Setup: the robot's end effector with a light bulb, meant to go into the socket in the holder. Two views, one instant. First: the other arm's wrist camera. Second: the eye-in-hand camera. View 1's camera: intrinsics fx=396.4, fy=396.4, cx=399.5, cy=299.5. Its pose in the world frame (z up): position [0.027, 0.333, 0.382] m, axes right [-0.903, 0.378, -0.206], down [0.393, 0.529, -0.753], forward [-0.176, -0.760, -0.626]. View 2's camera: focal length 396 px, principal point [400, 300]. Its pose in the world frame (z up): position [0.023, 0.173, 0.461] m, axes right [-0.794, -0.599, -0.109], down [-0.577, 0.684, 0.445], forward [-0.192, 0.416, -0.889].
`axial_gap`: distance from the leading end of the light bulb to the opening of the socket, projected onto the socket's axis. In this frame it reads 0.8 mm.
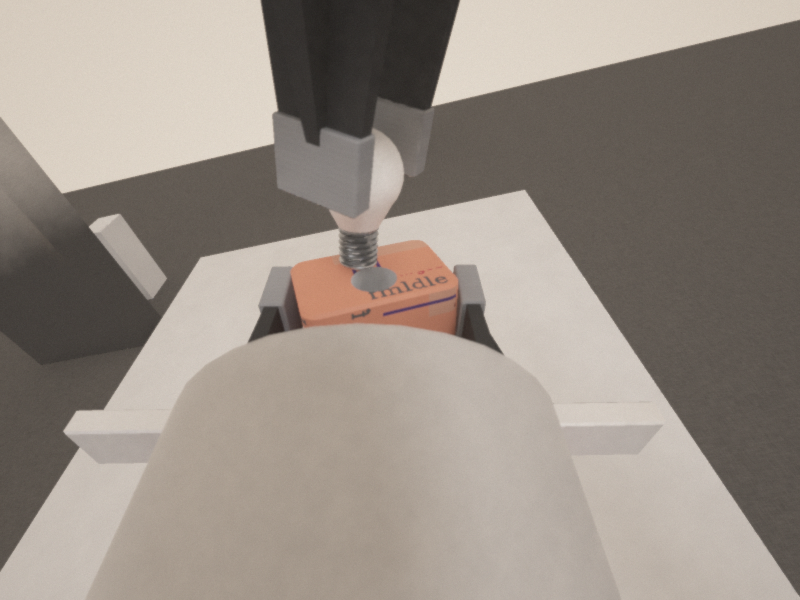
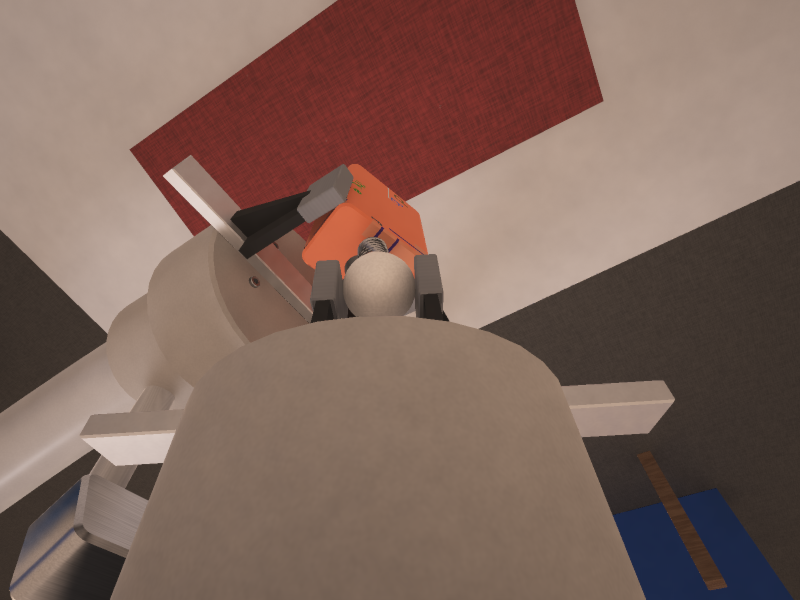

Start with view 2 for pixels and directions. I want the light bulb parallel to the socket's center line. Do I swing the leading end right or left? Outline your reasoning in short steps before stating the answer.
Leading end at [372, 250]
30 mm back along its center line: [380, 294]
If it were straight, that would be at [370, 290]
The difference has a component of 10.2 px right
At about 3.09 px/mm, that's 10.2 / 3.09 = 3.3 mm
Its back end leans asin(3.3 / 30) = 6° that way, so its leading end points left
=> Right
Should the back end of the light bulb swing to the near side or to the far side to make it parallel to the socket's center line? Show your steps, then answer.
Leading end at [372, 250]
30 mm back along its center line: [380, 294]
If it were straight, that would be at [370, 290]
The difference has a component of 3.4 px to the far side
At about 2.62 px/mm, that's 3.4 / 2.62 = 1.3 mm
Its back end leans asin(1.3 / 30) = 2° that way, so its leading end points to the near side
=> Near side
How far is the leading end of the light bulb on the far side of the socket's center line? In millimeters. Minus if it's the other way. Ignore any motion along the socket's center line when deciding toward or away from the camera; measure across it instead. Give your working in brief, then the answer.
View 2: leading end at [372, 250], socket at [361, 269]
View 1: leading end at [358, 261], socket at [374, 278]
Let g be the gap along the axis, d the offset away from view 2's camera, and s the offset to the right in view 2
s ≈ 3.9 mm
In view 2 it looks -8.1 mm out along the axis: 0.48 g + 0.88 d - 0.02 s = -8.1
In view 1 it looks 5.7 mm out along the axis: 0.84 g - 0.37 d + 0.39 s = 5.7
Solving: g = 0.8 mm, d = -9.5 mm
=> -9.5
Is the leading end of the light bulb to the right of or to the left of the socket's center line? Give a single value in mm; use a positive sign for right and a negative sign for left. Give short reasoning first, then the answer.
Leading end at [372, 250], socket at [361, 269]
Gap along the axis ≈ 0.8 mm
Pushed straight in, it lands at [372, 249]
Its miss has a component of 9.8 px right
Scale that way ≈ 2.55 px/mm
Offset = 9.8 / 2.55 = 3.8 mm
=> +3.8
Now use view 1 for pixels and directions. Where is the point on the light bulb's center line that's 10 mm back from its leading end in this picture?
[358, 231]
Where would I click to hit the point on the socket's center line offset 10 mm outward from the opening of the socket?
[371, 248]
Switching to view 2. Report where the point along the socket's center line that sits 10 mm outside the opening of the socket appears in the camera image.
[359, 282]
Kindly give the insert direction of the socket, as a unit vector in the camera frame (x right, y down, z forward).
[-0.04, -0.54, 0.84]
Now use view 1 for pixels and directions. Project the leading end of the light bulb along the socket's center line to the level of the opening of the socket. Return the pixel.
[358, 263]
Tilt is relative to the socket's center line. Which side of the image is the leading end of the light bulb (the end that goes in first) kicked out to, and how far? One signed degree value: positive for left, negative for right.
6°
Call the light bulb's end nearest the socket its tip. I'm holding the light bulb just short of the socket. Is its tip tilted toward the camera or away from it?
Toward the camera.
